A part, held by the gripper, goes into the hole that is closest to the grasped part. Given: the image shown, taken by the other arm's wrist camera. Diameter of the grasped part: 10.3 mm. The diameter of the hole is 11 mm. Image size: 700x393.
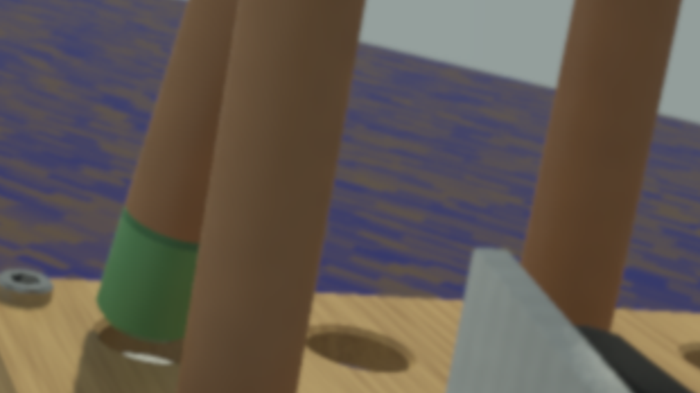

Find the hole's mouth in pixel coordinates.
[151, 338]
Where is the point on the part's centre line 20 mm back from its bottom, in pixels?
[196, 148]
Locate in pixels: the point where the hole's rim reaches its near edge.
[148, 358]
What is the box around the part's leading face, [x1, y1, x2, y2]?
[103, 299, 179, 343]
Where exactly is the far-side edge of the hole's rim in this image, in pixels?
[154, 318]
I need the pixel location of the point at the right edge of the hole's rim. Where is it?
[204, 347]
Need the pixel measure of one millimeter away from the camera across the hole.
3.7
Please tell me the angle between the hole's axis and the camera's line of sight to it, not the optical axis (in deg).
68
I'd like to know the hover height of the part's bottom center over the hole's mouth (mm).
2
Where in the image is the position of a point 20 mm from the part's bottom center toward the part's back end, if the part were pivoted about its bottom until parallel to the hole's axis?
[169, 136]
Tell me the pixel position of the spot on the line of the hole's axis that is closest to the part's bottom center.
[154, 321]
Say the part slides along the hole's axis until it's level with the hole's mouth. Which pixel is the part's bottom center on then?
[138, 337]
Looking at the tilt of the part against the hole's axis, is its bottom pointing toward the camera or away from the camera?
away
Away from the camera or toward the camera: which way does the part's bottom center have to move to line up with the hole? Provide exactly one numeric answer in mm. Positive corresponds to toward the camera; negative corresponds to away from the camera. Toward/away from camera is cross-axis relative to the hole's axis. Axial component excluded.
0
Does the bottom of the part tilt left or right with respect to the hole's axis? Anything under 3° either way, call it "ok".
left
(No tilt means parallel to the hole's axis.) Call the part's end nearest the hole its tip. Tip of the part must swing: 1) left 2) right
2
